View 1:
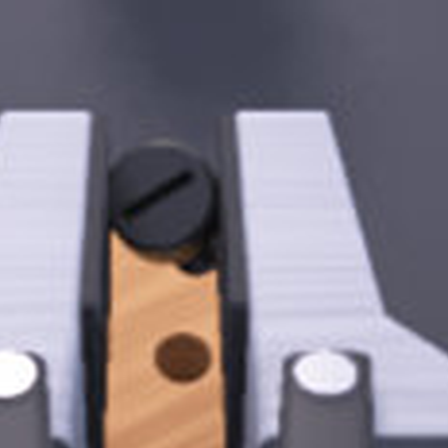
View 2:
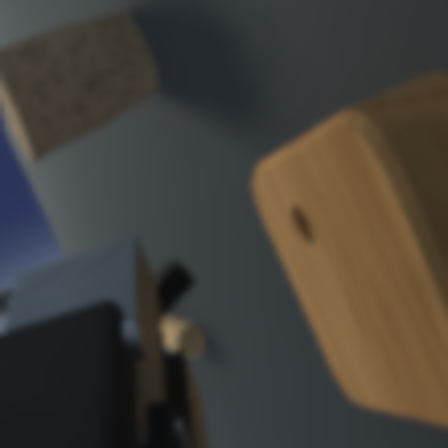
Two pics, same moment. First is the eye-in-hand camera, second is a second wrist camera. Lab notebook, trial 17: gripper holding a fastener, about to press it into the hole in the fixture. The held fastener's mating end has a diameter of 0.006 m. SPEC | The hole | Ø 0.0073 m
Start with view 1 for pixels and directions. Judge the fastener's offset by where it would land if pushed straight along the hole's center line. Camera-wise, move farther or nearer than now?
Nearer
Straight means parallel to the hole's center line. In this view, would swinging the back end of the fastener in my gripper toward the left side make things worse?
Yes
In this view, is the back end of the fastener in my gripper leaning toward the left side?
Yes
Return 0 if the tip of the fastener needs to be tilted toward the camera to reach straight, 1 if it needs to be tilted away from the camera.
0
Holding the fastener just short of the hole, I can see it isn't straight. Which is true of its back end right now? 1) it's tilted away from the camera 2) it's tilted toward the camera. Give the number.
2
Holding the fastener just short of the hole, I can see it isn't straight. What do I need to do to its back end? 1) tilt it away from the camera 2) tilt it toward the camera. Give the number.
1
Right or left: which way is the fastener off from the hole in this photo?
It's off to the right.
